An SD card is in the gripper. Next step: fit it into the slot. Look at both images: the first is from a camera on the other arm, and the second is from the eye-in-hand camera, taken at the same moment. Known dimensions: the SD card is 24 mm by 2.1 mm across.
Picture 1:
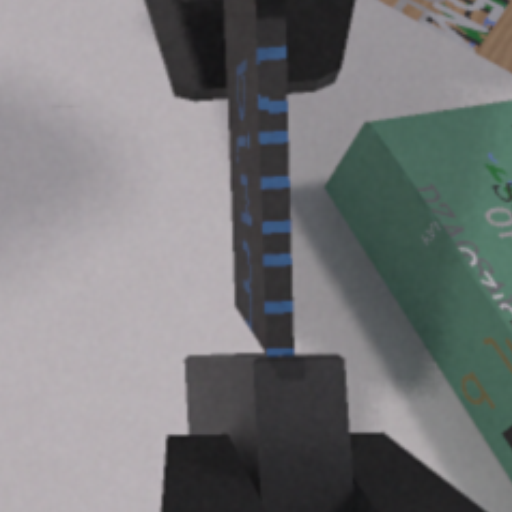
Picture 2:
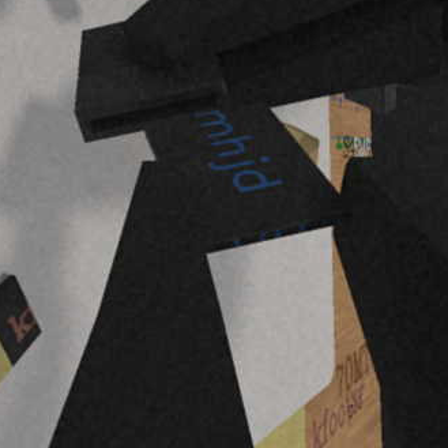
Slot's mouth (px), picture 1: (251,354)
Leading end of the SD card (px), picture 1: (260,329)
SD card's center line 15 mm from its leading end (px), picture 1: (255,158)
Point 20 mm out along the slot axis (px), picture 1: (239,155)
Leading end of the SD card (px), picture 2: (204,117)
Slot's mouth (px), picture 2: (152,113)
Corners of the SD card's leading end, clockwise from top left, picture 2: (143,124), (264,101), (263,110), (144,133)
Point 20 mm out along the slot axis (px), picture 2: (159,180)
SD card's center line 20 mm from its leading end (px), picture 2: (245,182)
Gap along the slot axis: 2 mm
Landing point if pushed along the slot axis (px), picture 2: (203,110)
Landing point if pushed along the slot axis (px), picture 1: (262,356)
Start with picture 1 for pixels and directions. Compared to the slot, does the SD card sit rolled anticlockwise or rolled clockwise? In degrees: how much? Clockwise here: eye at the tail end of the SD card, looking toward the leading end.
Clockwise, 9°
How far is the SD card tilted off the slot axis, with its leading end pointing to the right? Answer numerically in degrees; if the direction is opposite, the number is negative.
-2
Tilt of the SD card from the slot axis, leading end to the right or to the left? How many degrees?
Left, 2°
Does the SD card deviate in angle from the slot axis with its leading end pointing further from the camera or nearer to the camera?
Further
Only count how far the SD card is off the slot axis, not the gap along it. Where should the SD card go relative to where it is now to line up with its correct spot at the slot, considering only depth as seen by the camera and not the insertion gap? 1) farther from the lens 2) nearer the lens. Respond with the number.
1
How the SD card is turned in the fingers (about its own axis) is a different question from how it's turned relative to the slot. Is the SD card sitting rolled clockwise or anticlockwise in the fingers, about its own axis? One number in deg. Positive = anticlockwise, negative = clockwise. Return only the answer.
+4
